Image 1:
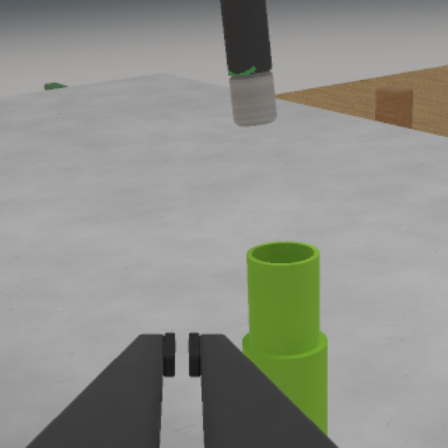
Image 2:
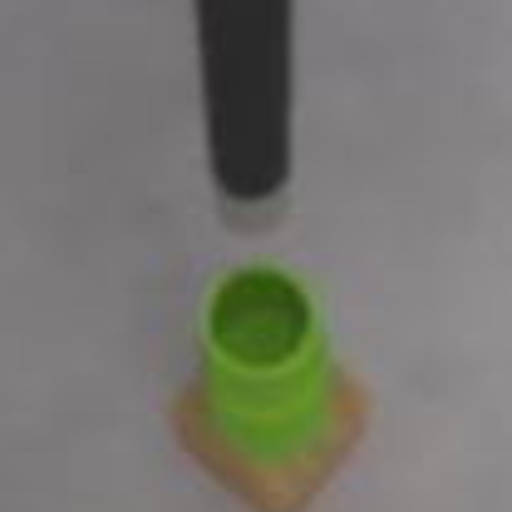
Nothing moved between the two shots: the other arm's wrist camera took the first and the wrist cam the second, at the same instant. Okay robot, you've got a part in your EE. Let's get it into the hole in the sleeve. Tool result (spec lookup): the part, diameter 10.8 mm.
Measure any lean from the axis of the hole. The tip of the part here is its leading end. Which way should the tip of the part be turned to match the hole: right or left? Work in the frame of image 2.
Right
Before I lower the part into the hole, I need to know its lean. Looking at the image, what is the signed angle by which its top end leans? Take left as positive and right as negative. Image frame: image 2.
-2°
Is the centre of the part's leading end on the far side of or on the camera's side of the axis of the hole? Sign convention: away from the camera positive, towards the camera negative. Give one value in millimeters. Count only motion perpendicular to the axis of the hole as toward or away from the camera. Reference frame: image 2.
7.6
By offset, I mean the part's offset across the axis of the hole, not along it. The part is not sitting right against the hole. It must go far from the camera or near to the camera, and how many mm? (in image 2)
Near to the camera, by 7.6 mm.
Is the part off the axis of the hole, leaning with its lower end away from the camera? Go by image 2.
no
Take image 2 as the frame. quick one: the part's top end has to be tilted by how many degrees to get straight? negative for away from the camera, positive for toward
+6°
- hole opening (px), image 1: [282, 252]
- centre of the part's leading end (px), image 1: [255, 123]
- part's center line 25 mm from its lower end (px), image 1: [244, 18]
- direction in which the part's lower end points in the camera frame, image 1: [0.13, 0.94, 0.31]
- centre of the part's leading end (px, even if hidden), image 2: [252, 204]
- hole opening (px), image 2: [259, 318]
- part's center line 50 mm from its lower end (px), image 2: [243, 10]
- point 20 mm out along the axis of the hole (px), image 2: [254, 283]
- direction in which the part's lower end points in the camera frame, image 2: [0.08, 0.49, 0.87]
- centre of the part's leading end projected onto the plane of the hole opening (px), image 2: [259, 271]
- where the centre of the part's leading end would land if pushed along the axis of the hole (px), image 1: [259, 247]
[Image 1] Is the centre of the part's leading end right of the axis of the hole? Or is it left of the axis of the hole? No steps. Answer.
left
